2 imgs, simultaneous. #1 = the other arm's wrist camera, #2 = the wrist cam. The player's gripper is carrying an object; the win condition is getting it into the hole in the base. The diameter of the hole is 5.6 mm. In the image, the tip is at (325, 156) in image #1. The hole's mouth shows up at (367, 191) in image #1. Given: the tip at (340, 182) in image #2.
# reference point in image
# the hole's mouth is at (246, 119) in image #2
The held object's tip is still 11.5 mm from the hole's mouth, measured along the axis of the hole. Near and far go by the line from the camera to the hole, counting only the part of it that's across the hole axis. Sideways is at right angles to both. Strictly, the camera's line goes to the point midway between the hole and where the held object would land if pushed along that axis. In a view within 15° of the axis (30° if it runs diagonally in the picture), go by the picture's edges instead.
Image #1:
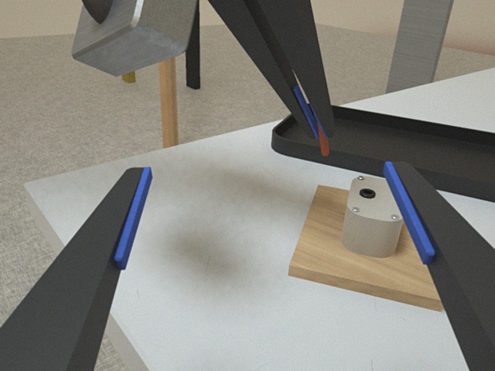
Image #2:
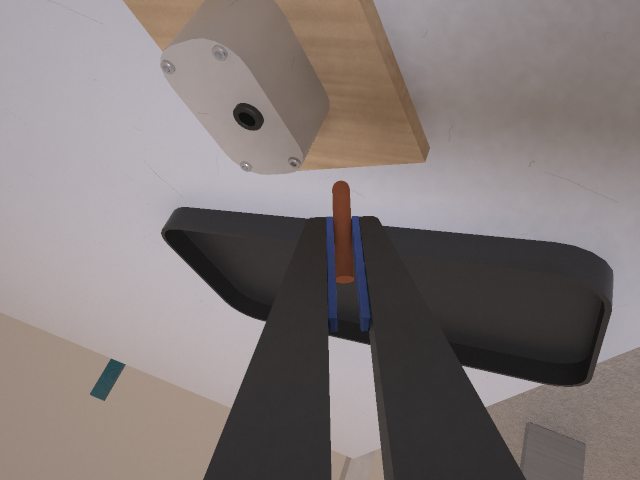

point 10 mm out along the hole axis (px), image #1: (370, 177)
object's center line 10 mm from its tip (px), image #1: (323, 141)
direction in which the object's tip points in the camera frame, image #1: [0.17, 0.97, 0.19]
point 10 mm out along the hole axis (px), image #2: (232, 142)
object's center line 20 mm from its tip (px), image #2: (343, 244)
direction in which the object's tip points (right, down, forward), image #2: [-0.01, -0.89, 0.46]
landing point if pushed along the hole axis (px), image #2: (353, 153)
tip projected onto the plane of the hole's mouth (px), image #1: (323, 171)
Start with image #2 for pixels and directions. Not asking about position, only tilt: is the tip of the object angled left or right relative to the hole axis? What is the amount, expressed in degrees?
21 degrees left
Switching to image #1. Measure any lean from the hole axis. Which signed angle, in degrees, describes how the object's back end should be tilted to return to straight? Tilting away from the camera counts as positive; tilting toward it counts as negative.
-13°
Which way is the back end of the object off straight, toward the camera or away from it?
Away from the camera, by 13°.
